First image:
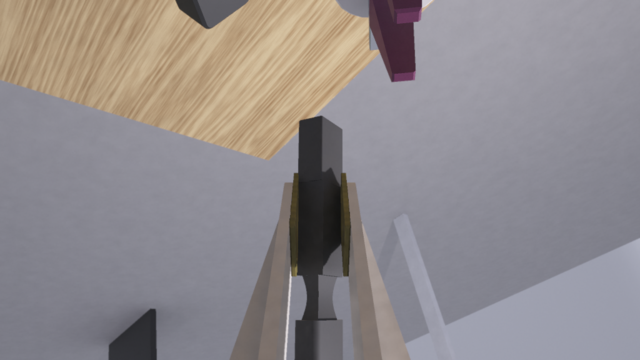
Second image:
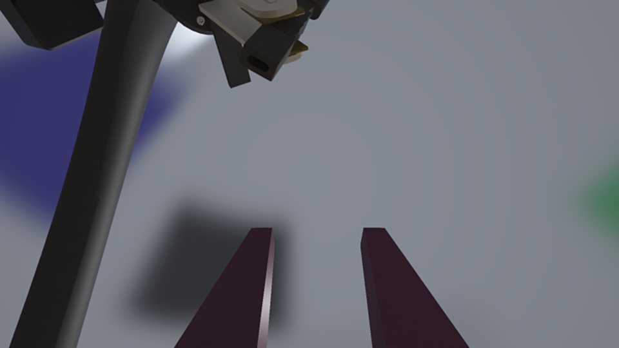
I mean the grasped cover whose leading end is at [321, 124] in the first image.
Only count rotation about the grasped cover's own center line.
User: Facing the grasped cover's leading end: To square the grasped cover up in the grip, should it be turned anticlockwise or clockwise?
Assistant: anticlockwise
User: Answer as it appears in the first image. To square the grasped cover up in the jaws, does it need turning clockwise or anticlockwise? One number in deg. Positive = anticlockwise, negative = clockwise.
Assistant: -30.7
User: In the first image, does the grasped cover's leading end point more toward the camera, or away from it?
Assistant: away
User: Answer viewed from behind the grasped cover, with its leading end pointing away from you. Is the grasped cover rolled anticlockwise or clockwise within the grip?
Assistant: anticlockwise
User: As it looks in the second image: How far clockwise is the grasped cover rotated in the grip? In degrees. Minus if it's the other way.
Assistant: 30.7
